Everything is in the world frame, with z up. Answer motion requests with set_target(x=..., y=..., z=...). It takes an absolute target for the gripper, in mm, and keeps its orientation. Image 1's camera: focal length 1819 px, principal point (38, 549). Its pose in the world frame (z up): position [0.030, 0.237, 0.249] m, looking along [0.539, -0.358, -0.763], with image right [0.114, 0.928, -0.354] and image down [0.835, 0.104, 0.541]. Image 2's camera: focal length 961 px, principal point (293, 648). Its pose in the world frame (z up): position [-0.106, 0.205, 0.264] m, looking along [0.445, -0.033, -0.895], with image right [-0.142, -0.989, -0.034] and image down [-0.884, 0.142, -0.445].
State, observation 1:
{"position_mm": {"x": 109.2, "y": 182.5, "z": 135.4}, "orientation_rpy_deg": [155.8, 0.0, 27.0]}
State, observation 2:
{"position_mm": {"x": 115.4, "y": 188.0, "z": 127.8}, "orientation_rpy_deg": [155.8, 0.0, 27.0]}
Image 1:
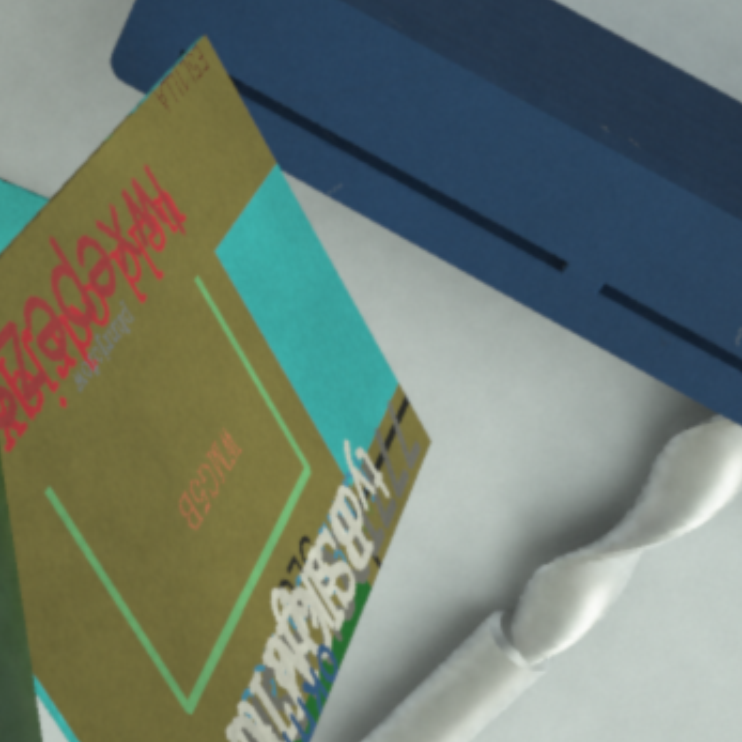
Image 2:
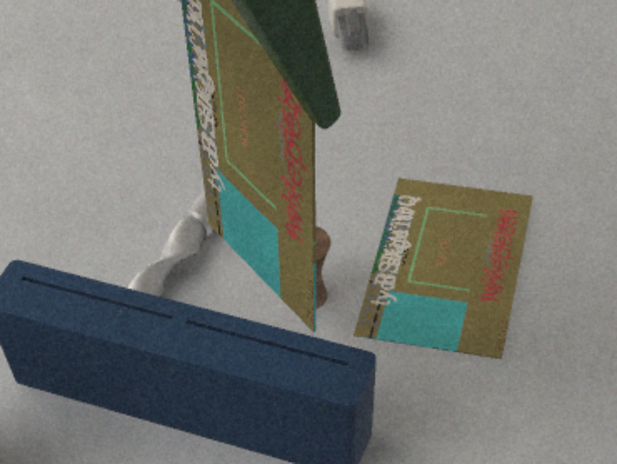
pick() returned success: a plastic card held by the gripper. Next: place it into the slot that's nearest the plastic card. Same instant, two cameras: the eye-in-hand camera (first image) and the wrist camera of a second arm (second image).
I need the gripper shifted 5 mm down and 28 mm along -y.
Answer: set_target(x=115.4, y=160.0, z=122.8)
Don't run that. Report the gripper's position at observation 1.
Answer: {"x": 109.2, "y": 182.5, "z": 135.4}
